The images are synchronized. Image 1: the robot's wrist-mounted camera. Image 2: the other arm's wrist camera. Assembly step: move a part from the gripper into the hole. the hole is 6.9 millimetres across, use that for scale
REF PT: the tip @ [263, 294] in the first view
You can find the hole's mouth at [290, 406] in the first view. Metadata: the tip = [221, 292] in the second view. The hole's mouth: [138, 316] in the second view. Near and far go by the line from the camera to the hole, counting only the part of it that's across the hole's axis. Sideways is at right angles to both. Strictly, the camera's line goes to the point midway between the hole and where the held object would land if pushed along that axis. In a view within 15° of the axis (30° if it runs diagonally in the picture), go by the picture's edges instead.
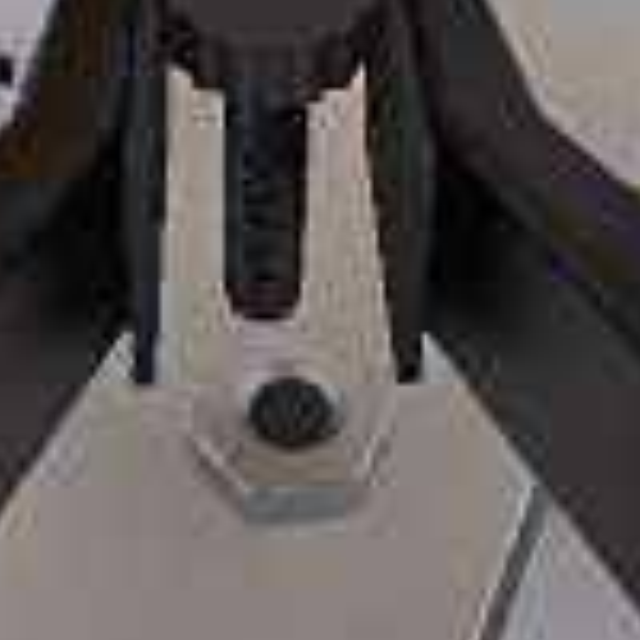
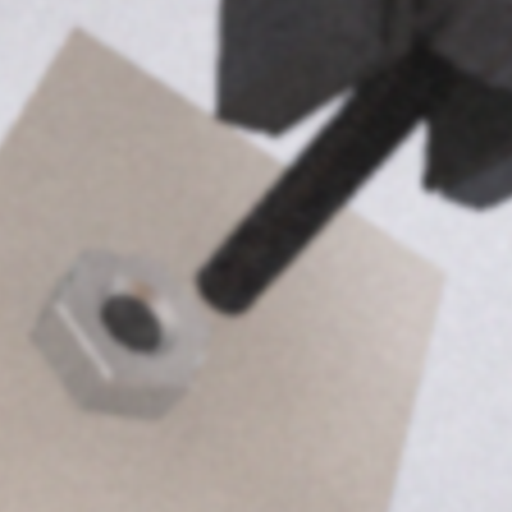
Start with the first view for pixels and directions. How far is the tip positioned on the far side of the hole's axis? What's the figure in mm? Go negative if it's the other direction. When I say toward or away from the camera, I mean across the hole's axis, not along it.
+3.9
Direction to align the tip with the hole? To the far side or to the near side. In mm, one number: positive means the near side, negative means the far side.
+3.9
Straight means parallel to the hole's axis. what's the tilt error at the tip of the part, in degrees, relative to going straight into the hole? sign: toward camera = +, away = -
-2°
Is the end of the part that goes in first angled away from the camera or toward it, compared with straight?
away
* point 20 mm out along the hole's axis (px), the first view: [298, 267]
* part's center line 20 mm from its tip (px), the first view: [267, 142]
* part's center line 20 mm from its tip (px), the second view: [357, 139]
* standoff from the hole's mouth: 10.7 mm
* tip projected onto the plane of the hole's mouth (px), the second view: [161, 355]
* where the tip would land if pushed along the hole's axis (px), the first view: [261, 365]
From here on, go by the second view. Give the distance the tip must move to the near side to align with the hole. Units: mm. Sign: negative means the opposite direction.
-1.9
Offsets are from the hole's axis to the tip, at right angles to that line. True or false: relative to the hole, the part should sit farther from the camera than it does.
True
